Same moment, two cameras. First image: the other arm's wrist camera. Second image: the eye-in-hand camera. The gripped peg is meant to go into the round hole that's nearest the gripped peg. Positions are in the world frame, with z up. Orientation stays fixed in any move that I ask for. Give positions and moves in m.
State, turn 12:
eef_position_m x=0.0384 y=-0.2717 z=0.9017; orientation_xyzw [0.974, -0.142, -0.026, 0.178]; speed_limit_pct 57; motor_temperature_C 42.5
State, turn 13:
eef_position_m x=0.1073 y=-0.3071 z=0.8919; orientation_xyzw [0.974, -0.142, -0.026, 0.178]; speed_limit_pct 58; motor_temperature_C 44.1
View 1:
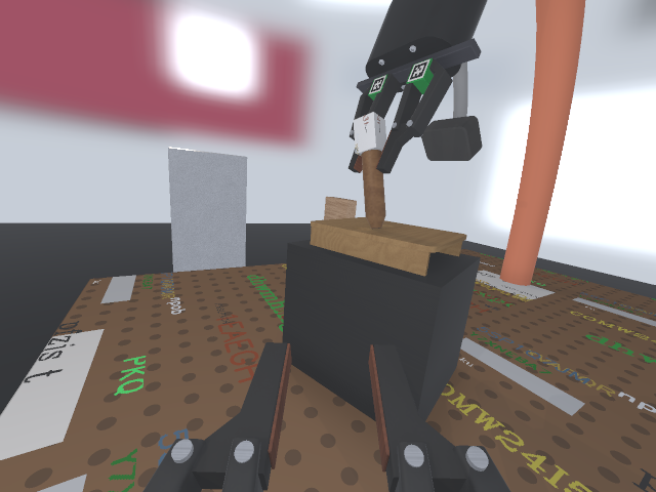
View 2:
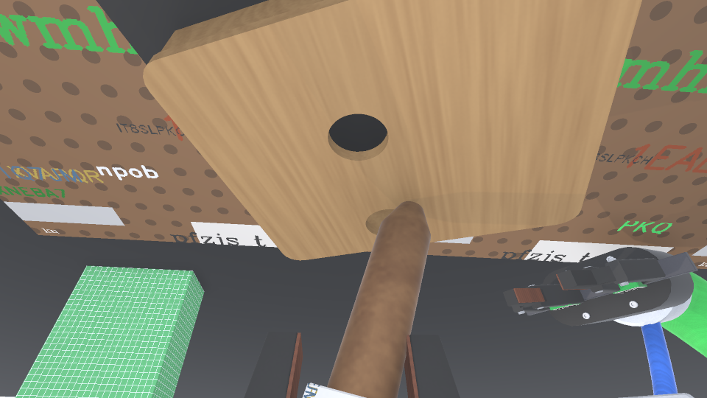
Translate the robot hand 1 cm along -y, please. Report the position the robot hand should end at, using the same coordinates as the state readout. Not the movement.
x=0.1073 y=-0.3171 z=0.8919

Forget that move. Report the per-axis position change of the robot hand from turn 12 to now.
x=0.0689 y=-0.0354 z=-0.0098
